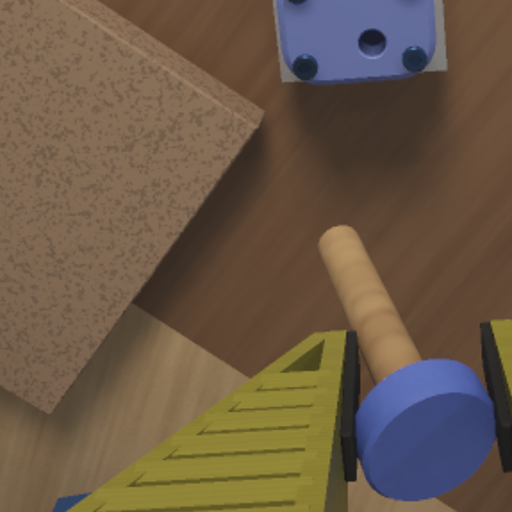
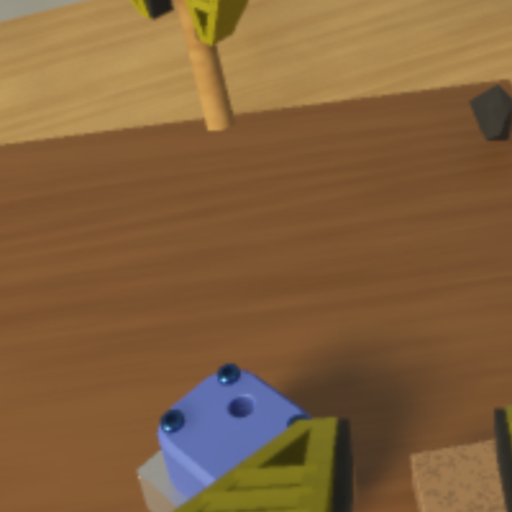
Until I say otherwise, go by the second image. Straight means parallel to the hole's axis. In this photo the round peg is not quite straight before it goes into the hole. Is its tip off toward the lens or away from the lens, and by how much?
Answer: Toward the lens, 20°
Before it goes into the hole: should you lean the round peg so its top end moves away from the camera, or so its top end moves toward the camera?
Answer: toward
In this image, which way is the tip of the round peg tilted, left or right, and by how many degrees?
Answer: Right, 3 degrees
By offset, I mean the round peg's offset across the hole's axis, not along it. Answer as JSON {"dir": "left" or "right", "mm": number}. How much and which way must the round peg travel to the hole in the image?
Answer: {"dir": "left", "mm": 7.2}
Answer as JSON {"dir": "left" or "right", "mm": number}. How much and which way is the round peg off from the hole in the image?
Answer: {"dir": "right", "mm": 7.2}
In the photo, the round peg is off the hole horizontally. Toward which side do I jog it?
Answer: The left side
